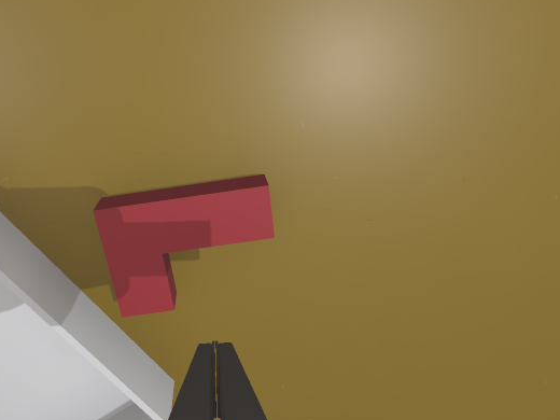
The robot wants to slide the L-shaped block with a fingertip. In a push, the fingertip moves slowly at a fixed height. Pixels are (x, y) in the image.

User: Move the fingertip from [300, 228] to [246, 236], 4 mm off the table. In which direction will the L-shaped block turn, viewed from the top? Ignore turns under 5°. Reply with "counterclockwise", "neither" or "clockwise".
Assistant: neither
